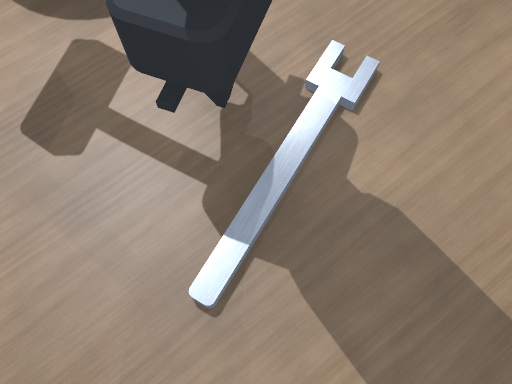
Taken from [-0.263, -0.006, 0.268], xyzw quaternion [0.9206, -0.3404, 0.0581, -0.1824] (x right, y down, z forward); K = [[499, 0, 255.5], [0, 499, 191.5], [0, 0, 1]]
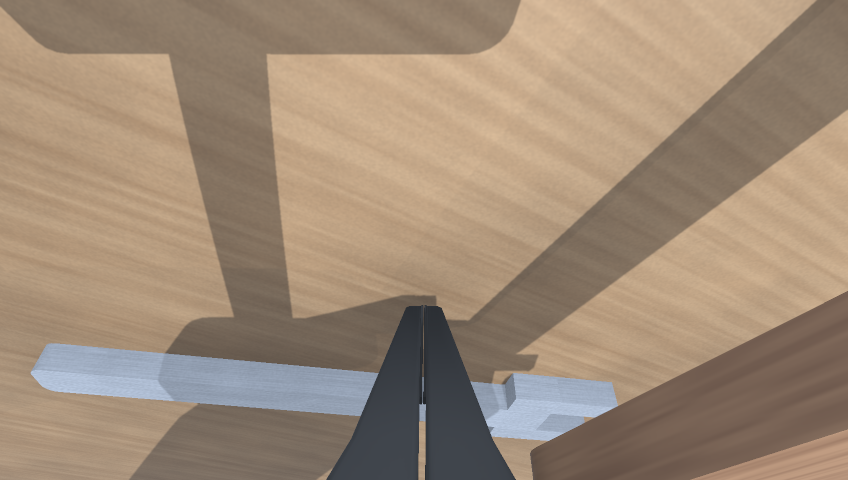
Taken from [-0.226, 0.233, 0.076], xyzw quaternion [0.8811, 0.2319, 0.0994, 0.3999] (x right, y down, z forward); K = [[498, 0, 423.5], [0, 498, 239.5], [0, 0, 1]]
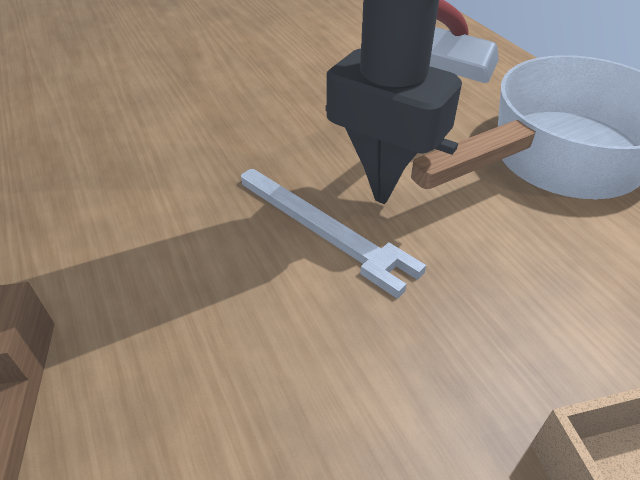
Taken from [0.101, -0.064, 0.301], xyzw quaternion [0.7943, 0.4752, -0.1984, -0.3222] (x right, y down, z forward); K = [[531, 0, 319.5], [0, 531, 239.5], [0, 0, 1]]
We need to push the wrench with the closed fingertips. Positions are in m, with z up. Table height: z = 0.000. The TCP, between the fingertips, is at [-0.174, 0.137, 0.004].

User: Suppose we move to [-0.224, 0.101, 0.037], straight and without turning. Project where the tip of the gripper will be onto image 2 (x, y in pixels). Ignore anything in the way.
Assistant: [152, 444]

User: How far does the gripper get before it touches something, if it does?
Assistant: All the way

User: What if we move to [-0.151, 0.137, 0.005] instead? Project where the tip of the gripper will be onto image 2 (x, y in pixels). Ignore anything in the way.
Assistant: [494, 333]

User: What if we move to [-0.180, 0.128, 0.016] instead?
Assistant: [382, 360]
